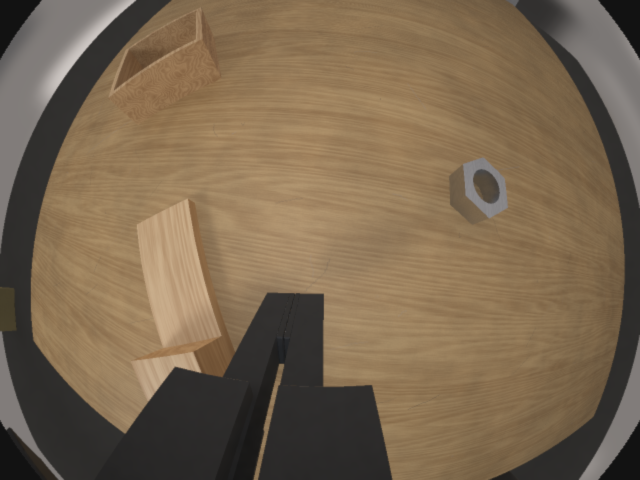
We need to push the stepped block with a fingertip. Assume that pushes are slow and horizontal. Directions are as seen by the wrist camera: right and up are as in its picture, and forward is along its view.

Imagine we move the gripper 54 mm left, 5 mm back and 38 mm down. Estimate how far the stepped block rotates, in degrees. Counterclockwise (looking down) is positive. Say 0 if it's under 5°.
-21

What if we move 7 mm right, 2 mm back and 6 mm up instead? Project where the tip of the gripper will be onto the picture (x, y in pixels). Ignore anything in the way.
(310, 294)

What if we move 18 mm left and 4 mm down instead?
(260, 310)
